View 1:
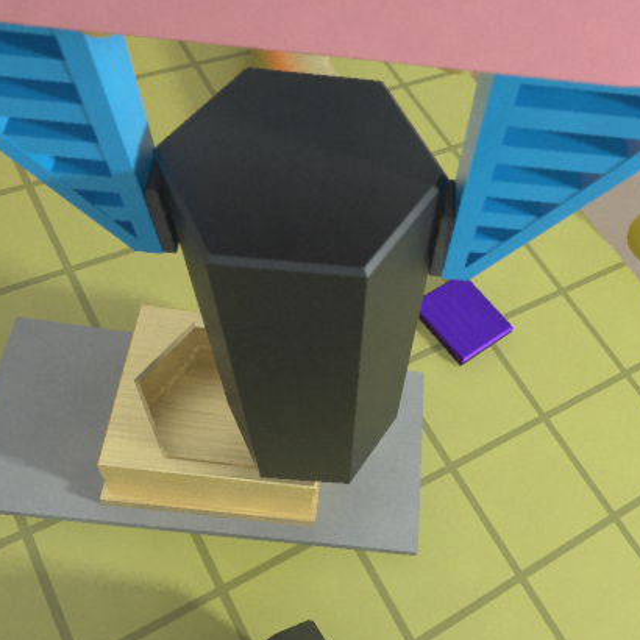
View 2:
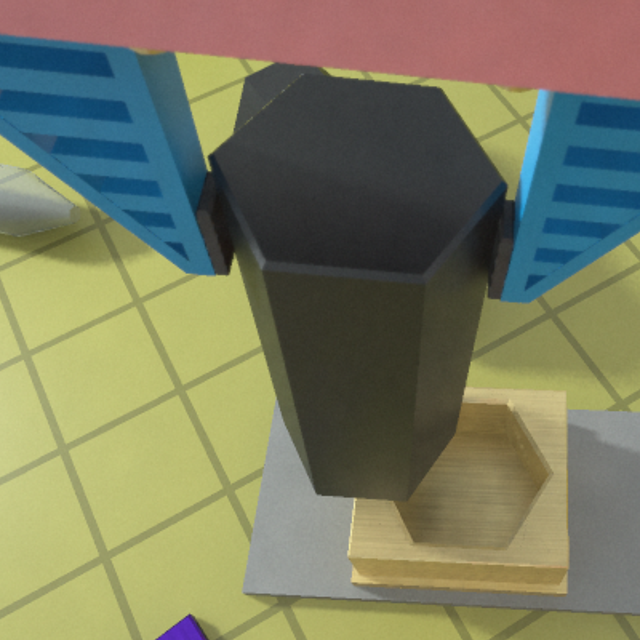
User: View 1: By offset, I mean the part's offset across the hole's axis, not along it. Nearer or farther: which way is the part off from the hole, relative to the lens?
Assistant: Nearer
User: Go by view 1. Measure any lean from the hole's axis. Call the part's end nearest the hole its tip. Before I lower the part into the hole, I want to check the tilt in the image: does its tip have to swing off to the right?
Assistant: No
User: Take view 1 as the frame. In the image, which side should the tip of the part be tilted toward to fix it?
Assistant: Left
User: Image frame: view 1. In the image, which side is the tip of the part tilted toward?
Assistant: Right
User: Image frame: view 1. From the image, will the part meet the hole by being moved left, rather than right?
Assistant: Yes
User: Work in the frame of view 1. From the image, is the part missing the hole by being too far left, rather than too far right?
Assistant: No
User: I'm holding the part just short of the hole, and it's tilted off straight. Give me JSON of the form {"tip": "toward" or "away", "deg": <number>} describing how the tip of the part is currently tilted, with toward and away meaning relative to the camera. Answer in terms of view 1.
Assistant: {"tip": "away", "deg": 2}
